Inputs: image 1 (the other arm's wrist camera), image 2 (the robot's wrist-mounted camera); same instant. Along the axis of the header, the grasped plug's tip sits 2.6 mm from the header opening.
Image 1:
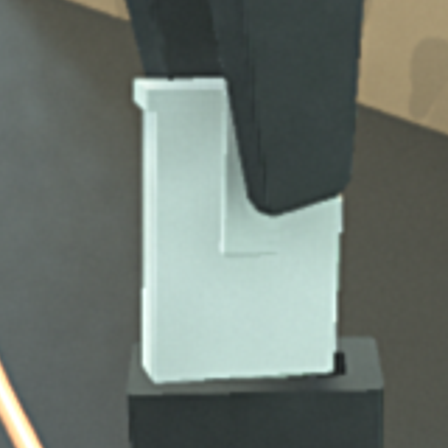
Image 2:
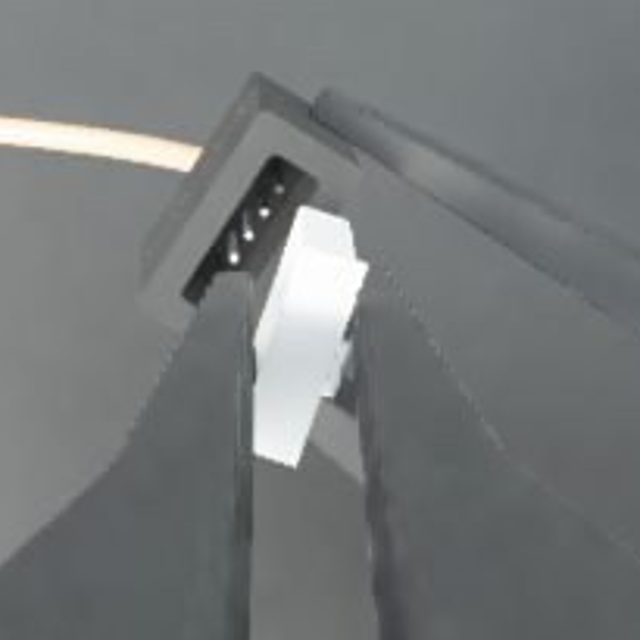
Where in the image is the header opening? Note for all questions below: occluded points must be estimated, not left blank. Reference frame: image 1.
[254, 364]
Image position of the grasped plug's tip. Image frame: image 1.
[238, 370]
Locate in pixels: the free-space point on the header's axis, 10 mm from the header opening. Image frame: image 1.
[253, 273]
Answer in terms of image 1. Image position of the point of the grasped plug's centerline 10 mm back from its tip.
[240, 271]
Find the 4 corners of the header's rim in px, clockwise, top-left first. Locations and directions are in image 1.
[164, 354], [344, 350], [348, 375], [162, 379]
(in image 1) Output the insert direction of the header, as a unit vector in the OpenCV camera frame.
[0.01, 0.91, 0.42]
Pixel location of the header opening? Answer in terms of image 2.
[249, 239]
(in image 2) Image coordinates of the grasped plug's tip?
[297, 292]
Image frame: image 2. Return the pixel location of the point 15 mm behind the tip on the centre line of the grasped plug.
[298, 324]
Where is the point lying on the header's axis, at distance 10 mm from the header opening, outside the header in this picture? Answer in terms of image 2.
[253, 265]
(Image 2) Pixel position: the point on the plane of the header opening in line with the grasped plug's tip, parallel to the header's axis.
[296, 285]
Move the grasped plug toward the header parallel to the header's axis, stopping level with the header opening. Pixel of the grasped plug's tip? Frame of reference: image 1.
[238, 394]
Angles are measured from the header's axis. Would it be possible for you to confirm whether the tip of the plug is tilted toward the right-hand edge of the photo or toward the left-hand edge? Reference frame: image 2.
It is tilted toward the right-hand edge.
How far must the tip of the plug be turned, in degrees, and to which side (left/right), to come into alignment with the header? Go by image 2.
2.4 degrees, left
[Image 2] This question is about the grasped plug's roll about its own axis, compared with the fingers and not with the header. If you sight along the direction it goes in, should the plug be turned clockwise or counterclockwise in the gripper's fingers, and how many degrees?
Counterclockwise, 21.0 degrees
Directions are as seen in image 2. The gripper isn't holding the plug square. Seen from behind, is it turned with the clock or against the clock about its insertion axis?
It's turned with the clock.
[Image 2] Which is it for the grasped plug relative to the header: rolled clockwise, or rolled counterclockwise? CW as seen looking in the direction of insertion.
Counterclockwise
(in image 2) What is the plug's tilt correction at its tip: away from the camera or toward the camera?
The tip needs 5.8° toward the camera.
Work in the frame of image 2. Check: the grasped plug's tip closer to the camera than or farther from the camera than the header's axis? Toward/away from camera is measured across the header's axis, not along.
Farther
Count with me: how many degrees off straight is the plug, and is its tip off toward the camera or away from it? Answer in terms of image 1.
5.6 degrees, toward the camera.
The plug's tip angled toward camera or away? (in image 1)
toward
